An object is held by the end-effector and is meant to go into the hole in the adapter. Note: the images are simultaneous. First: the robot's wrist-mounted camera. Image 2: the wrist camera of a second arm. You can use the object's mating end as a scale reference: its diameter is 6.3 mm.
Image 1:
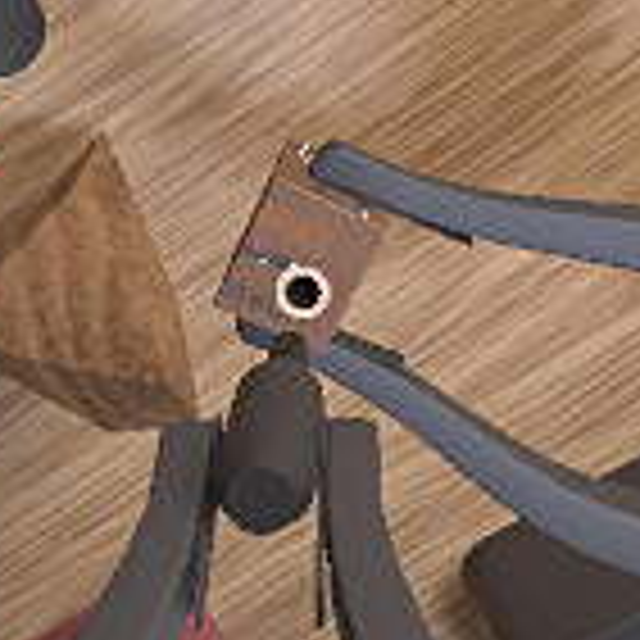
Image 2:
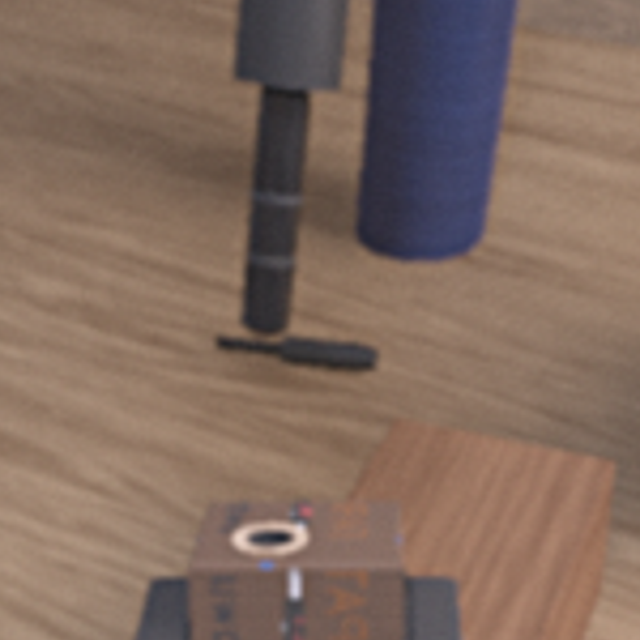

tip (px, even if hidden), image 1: (289, 348)
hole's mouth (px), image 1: (302, 292)
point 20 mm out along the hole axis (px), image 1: (293, 331)
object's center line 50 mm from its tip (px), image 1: (270, 446)
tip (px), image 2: (264, 331)
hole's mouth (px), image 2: (270, 538)
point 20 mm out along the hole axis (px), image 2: (265, 393)
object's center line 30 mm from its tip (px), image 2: (286, 84)
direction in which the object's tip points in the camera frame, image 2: [-0.12, 0.94, 0.33]
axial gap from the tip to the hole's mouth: 28.0 mm
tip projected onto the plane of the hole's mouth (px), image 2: (270, 538)
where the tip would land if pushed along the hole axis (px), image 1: (302, 292)

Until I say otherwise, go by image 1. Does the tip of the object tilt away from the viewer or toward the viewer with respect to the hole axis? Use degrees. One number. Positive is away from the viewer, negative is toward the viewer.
6.8

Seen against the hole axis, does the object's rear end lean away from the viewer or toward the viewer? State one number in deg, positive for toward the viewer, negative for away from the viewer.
6.8

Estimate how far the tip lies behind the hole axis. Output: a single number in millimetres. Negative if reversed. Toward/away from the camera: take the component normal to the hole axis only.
0.0
